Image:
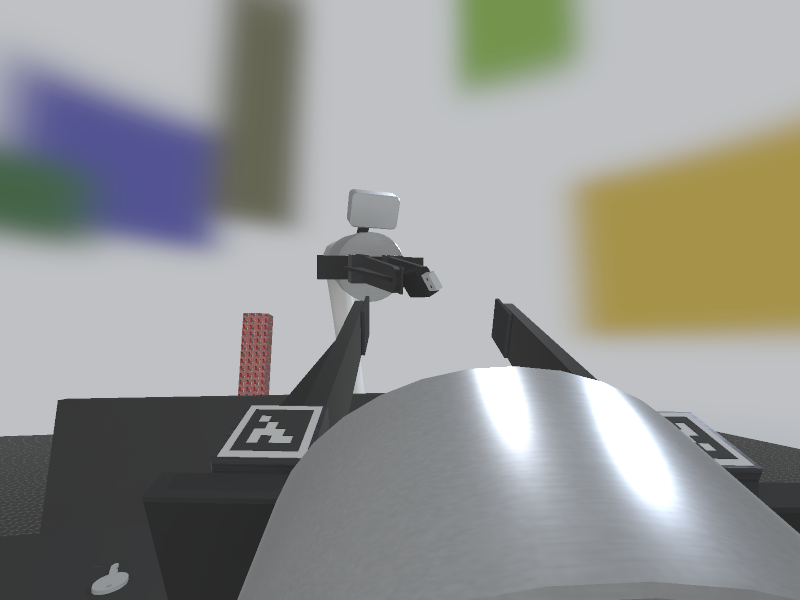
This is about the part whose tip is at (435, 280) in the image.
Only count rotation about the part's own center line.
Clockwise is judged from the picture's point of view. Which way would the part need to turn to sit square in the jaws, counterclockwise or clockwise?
clockwise
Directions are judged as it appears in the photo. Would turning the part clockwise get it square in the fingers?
yes
